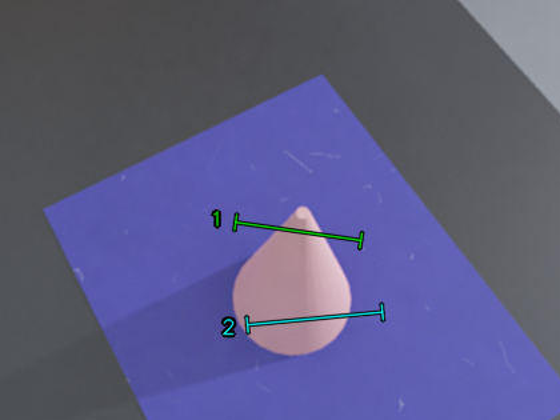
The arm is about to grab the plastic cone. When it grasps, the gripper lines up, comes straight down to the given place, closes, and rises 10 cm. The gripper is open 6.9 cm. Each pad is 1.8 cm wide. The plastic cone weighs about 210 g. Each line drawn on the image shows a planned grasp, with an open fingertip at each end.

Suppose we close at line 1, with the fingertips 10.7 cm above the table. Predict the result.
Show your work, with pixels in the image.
Open fingertips: [235, 222] and [360, 240]
Way in: clear.
The fingers overlap it by 2.3 cm from their tips.
Width at the pads: 1.9 cm
Once gripped, the pads press on it about 15° from head-on.
Weight: about 210 g
Center of mass: [294, 278], 0.0 cm horizontally from the middle of where it's gripped
The pads can hold that.
Answer: It's held firmly, and lifts cleanly.
